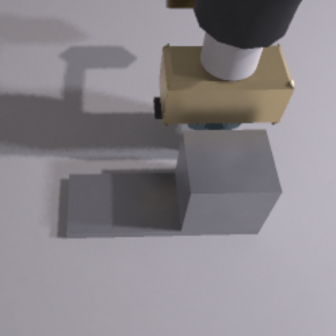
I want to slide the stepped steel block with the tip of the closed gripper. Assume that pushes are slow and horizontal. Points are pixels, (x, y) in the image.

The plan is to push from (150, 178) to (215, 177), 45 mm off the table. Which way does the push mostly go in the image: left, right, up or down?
right

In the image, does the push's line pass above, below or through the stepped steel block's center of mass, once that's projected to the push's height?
Through it

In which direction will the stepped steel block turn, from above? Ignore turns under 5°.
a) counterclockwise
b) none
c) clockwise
b
